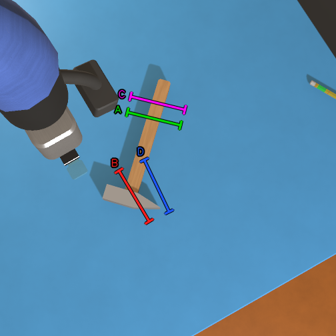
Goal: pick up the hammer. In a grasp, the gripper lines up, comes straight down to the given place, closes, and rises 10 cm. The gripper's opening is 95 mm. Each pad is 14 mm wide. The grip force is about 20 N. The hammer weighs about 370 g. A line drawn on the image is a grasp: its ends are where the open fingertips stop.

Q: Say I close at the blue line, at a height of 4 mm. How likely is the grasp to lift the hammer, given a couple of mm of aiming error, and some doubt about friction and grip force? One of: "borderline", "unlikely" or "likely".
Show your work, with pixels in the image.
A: Open fingertips: [144, 159] and [169, 211]
Way in: a finger hits the hammer at [138, 156].
Answer: unlikely
